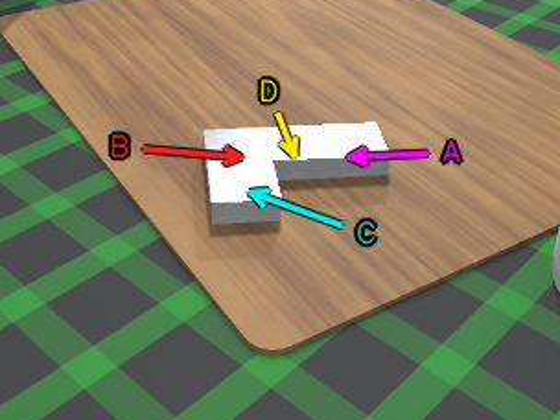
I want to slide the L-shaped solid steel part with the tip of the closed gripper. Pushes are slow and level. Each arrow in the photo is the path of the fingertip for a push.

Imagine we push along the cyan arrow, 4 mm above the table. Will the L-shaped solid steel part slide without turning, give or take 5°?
No.
